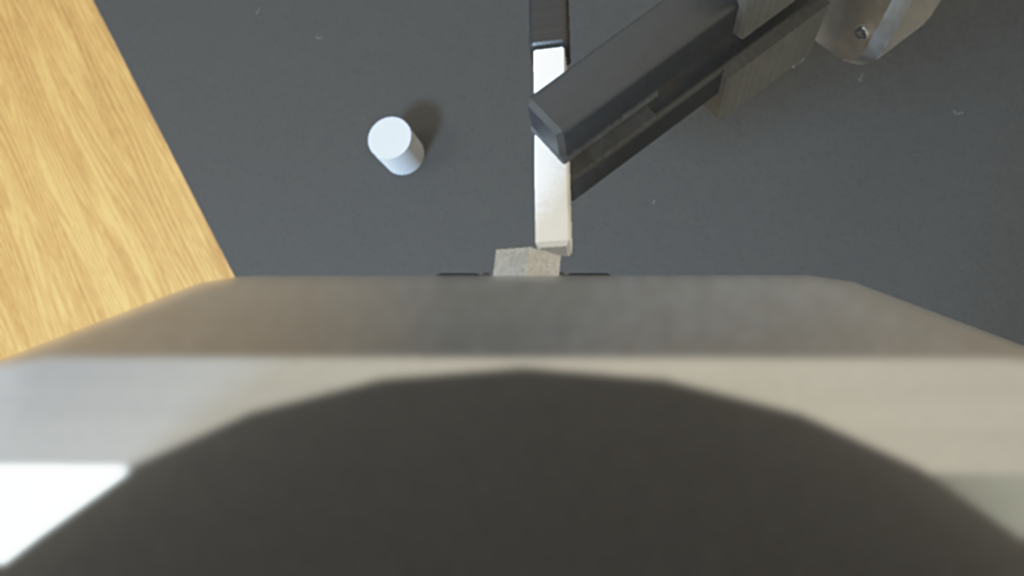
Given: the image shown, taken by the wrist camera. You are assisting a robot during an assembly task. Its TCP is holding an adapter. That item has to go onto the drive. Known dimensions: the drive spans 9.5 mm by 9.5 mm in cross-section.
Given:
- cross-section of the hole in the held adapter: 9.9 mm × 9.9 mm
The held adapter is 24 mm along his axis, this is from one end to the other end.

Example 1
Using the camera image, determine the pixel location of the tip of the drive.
(554, 251)
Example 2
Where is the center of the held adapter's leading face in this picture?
(528, 256)
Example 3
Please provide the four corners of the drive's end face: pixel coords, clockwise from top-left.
(538, 247), (567, 245), (569, 256), (542, 258)
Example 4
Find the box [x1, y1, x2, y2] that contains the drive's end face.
[538, 245, 569, 258]
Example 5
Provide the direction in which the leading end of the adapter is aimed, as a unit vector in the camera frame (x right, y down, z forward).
[0.11, -0.97, 0.22]
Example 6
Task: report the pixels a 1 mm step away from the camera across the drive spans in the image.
1.4
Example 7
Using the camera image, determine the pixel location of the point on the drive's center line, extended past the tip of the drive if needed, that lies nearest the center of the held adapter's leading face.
(554, 257)
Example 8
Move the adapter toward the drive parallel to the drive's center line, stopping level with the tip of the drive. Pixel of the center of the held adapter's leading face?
(528, 251)
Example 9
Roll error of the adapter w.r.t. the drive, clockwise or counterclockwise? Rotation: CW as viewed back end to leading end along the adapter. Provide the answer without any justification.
Clockwise
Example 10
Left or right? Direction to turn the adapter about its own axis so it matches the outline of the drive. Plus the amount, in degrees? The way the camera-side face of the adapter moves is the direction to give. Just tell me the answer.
9° left
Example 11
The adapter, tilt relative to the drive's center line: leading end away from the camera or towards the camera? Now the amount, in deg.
7° towards
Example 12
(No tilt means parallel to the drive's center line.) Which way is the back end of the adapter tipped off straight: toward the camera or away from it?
The back end is tipped away from the camera.
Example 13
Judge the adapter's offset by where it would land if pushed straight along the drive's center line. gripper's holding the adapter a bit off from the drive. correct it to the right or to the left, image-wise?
to the right
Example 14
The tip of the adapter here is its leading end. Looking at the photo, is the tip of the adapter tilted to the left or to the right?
To the right.
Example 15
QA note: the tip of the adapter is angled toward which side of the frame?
Right
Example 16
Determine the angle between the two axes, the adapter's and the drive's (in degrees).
9
